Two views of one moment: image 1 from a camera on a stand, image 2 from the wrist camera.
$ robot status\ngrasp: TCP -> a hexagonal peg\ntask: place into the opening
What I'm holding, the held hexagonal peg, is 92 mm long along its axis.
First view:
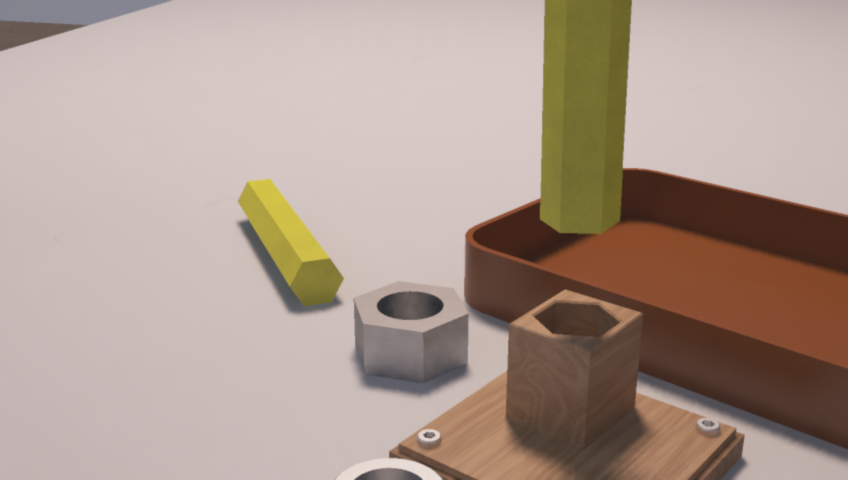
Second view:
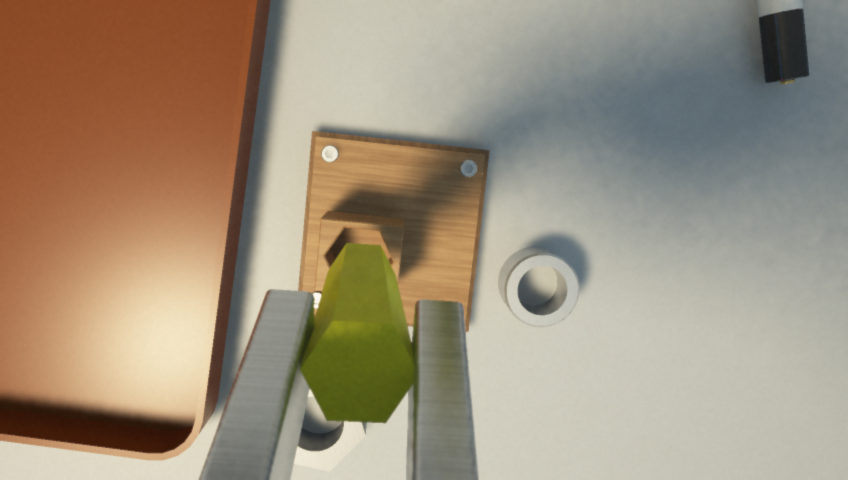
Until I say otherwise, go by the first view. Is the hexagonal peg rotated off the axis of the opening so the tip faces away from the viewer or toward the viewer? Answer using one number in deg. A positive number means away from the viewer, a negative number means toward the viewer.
+2

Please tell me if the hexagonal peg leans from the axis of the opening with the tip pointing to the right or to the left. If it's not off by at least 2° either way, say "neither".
neither

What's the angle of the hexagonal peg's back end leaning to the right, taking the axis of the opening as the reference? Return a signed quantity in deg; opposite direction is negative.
-1

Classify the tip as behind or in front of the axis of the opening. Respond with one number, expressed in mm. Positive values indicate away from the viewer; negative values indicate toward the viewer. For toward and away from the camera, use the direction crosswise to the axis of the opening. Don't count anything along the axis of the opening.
-2

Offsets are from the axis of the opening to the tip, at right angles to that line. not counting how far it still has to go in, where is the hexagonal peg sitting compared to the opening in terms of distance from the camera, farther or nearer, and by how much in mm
nearer, 2 mm

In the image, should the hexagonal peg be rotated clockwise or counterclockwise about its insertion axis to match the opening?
clockwise

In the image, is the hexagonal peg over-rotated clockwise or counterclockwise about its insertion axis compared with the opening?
counterclockwise

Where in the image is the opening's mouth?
(576, 317)

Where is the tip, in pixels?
(579, 219)

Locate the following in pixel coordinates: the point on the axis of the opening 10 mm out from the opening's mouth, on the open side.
(579, 281)

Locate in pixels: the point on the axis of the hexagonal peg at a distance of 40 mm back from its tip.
(585, 56)

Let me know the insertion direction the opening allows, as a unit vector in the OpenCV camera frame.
[0.00, 0.93, 0.37]

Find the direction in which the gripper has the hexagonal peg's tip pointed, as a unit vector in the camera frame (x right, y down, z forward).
[0.02, 0.92, 0.40]

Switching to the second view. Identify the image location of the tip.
(361, 272)

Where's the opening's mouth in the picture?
(359, 258)

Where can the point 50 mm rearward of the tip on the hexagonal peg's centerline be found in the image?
(361, 313)

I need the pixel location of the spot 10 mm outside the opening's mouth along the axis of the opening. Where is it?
(357, 263)

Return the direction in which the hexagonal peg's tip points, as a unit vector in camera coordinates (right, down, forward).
[-0.08, -0.13, 0.99]

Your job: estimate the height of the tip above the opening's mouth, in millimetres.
27 mm

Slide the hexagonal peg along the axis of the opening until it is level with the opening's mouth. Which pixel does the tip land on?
(365, 258)

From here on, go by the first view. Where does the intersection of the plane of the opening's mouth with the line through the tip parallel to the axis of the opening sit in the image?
(573, 320)
